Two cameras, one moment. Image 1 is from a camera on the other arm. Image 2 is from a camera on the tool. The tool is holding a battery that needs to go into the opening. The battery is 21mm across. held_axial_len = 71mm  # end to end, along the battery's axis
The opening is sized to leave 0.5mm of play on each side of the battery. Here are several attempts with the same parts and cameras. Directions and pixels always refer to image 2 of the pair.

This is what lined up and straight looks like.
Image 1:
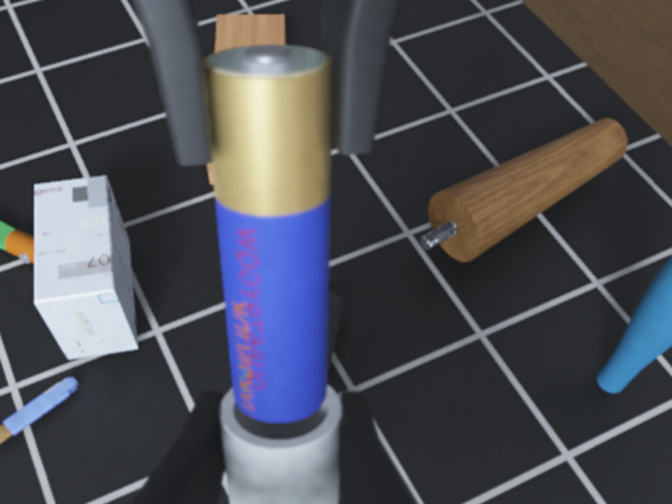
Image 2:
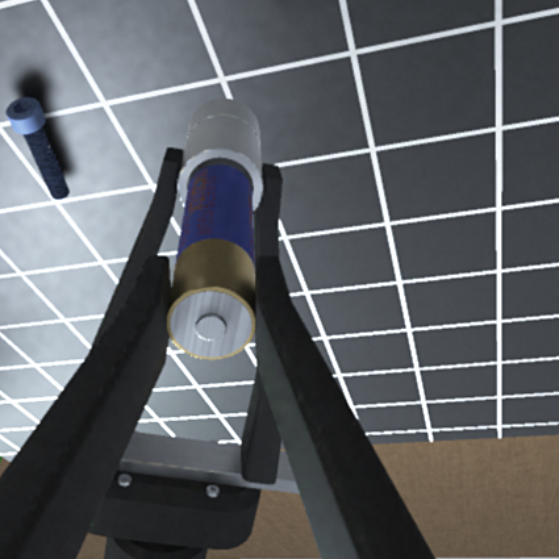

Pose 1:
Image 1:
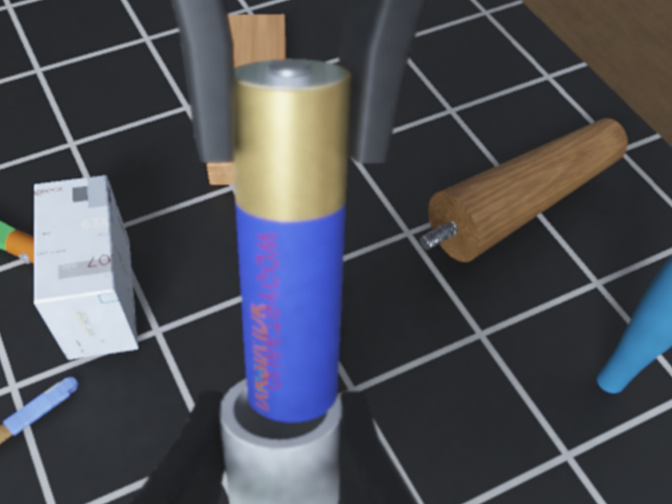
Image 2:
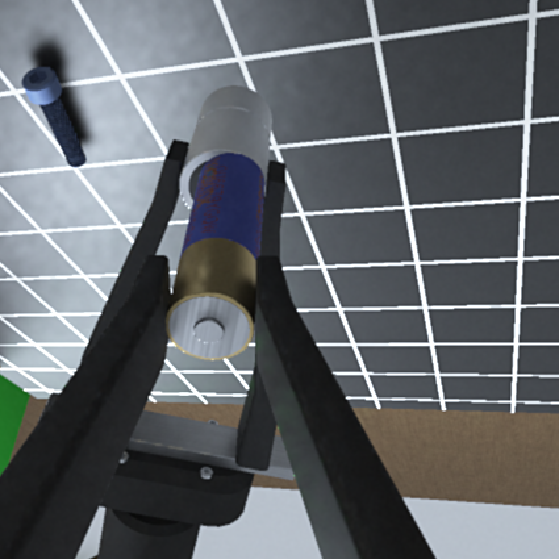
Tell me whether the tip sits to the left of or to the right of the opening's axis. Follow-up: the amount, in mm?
2.7 mm right
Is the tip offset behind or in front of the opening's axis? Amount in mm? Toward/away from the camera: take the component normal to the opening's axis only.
3.7 mm in front
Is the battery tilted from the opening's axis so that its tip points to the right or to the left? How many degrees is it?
1 degree left
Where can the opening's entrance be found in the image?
[222, 188]
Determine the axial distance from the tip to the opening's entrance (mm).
0.9

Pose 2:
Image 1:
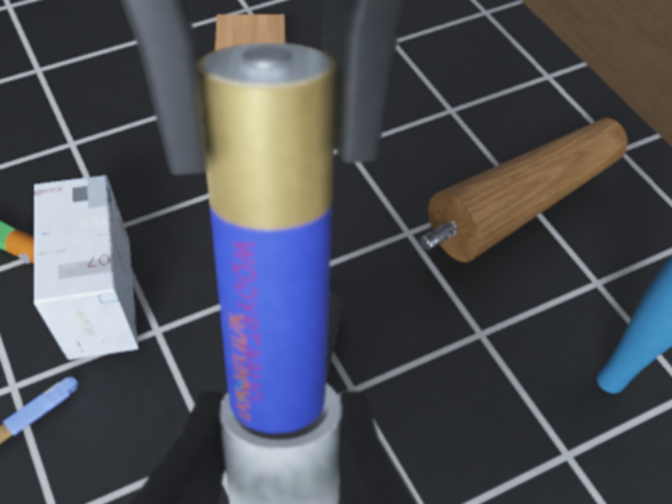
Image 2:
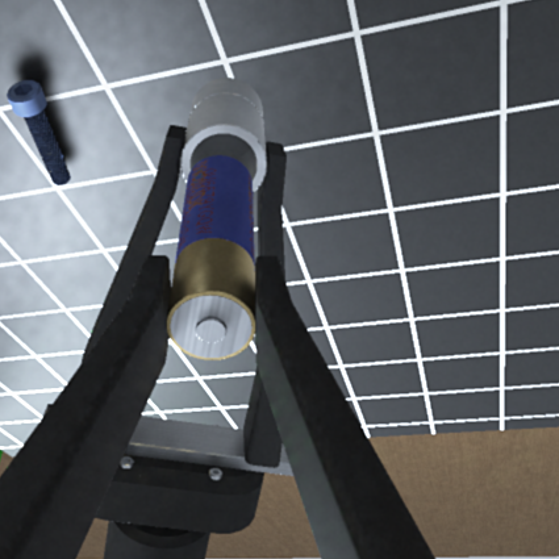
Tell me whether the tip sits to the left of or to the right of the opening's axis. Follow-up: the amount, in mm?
0.8 mm left
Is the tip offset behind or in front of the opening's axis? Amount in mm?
4.2 mm behind
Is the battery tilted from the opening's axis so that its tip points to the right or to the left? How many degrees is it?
0 degrees
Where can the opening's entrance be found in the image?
[223, 165]
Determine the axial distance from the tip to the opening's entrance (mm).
6.0
